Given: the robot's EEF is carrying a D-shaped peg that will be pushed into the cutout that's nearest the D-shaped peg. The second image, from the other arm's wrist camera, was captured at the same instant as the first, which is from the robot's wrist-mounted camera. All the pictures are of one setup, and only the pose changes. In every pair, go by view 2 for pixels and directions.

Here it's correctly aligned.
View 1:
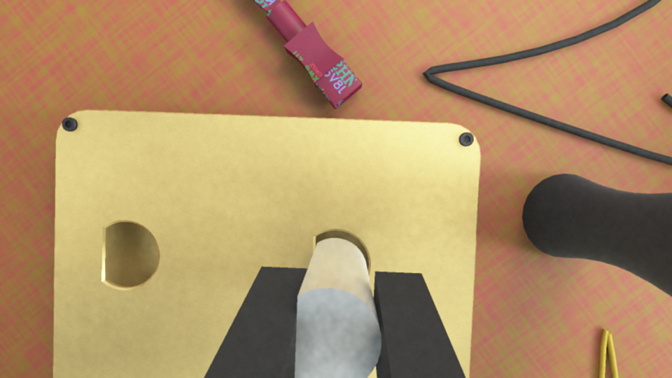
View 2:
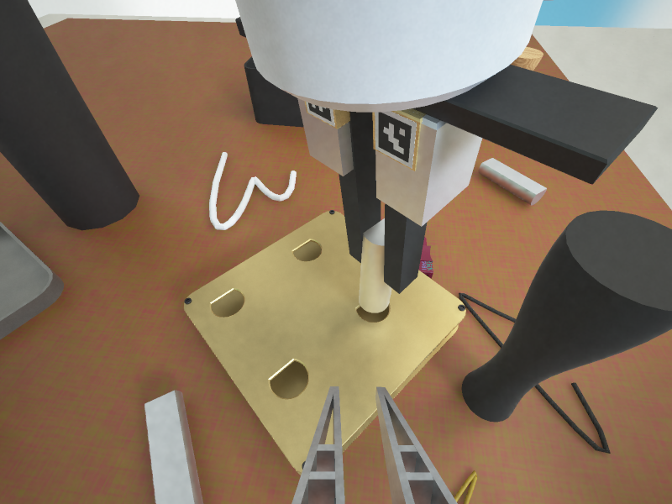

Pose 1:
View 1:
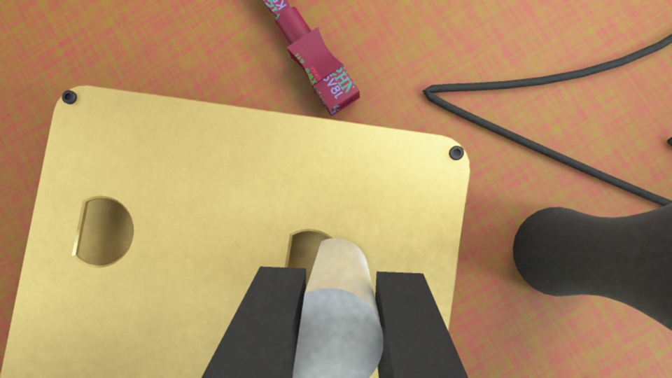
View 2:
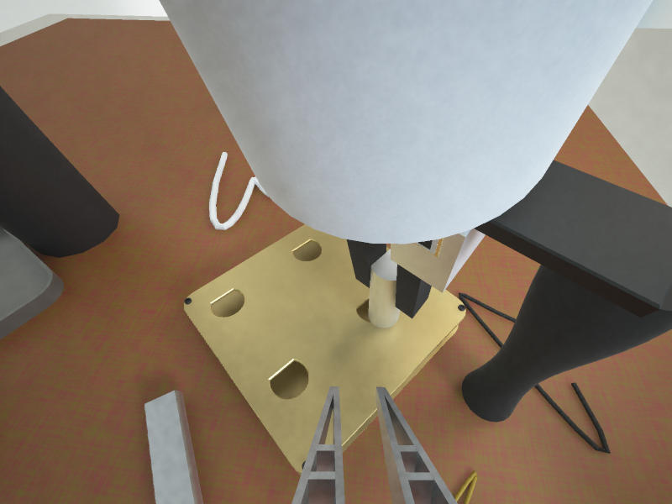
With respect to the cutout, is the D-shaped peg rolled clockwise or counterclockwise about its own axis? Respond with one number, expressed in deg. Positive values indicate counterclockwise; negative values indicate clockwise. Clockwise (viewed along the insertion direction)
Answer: 0
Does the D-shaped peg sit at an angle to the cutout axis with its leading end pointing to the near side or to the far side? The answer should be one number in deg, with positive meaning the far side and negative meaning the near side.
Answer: 8
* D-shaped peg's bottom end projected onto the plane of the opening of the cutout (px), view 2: [382, 315]

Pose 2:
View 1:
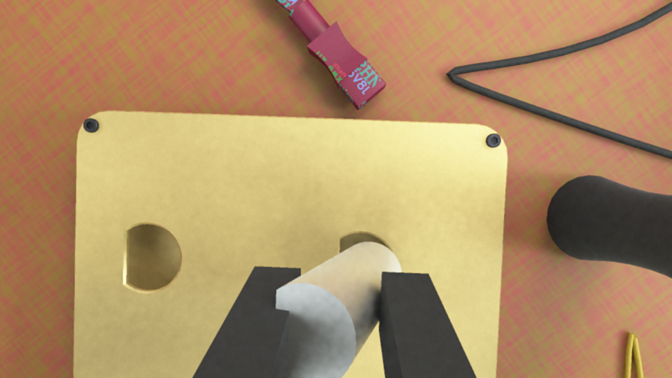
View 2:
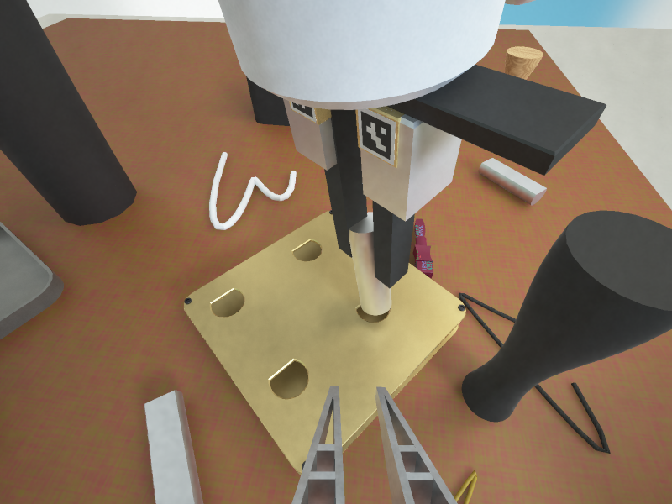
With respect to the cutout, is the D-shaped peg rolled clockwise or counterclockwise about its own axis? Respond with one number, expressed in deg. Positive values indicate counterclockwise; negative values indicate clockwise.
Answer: 0
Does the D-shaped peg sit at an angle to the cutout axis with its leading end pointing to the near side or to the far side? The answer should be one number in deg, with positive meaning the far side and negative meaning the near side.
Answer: -9
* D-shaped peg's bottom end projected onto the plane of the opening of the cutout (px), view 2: [375, 309]

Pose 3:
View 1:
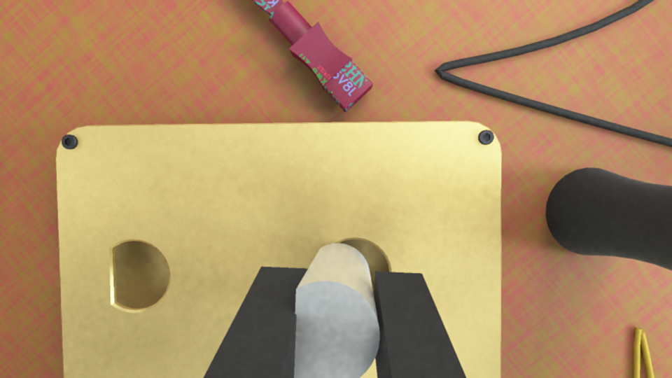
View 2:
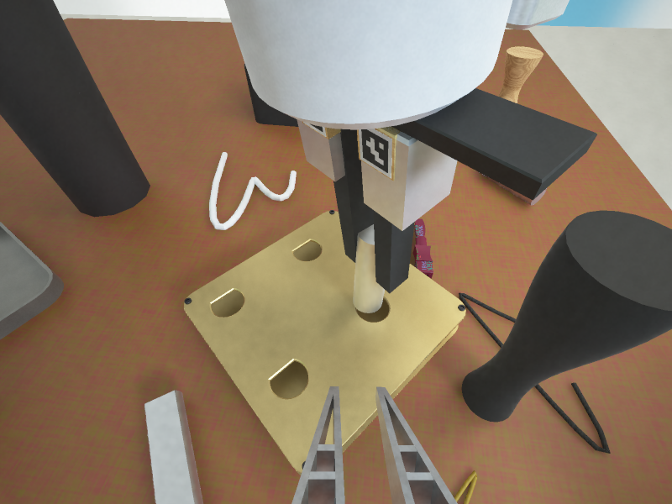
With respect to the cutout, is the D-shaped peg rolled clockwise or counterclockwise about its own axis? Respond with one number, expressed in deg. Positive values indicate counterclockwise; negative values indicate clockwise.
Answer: -3
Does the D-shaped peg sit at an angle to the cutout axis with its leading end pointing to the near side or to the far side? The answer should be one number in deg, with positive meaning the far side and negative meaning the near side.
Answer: -3
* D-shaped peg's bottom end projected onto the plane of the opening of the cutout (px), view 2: [367, 301]
